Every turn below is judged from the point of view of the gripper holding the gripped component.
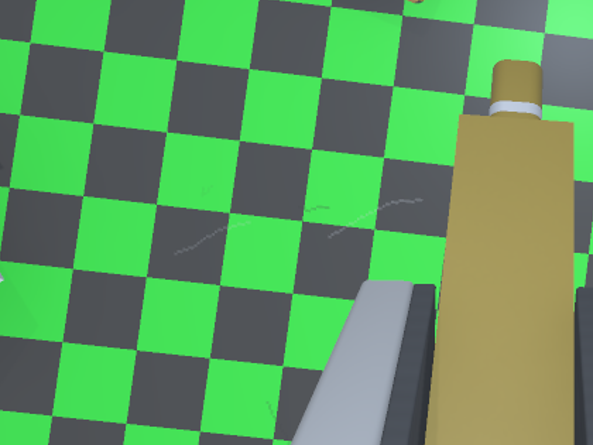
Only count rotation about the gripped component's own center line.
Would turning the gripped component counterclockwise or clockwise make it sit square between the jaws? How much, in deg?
3 degrees counterclockwise
